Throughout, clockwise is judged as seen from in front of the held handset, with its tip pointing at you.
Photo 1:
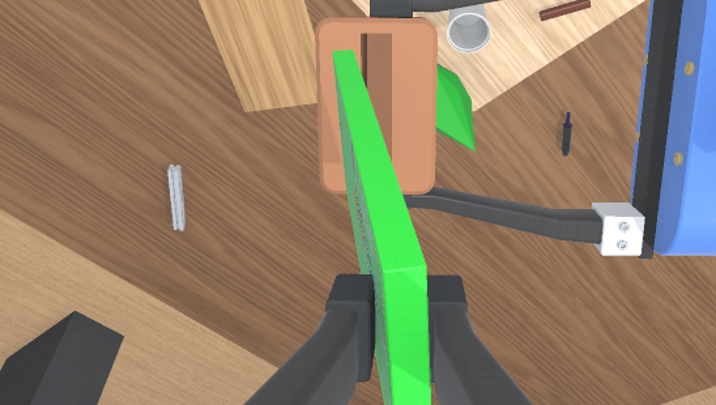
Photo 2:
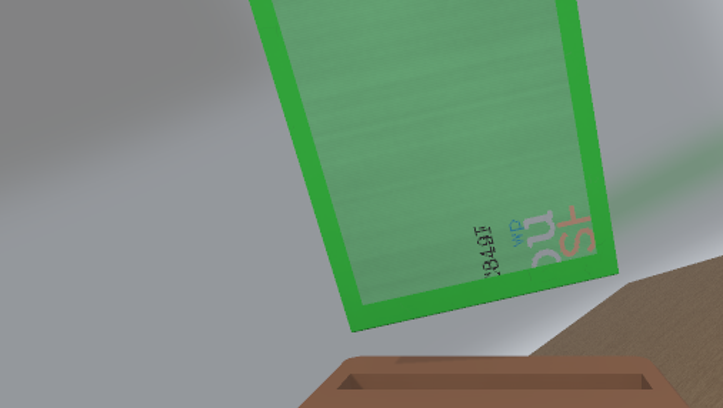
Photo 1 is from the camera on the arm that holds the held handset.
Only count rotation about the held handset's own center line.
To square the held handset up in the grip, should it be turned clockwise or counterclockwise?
Counterclockwise

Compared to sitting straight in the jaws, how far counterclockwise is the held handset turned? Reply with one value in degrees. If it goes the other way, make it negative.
-3

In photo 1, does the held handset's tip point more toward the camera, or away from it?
Away
